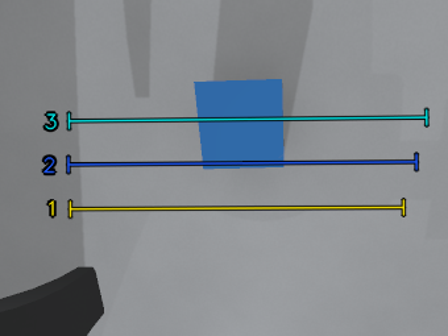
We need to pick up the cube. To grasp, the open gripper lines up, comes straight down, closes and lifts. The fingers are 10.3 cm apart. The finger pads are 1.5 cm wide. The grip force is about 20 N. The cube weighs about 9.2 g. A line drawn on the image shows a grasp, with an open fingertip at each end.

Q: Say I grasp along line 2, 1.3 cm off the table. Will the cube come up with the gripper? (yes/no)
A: yes
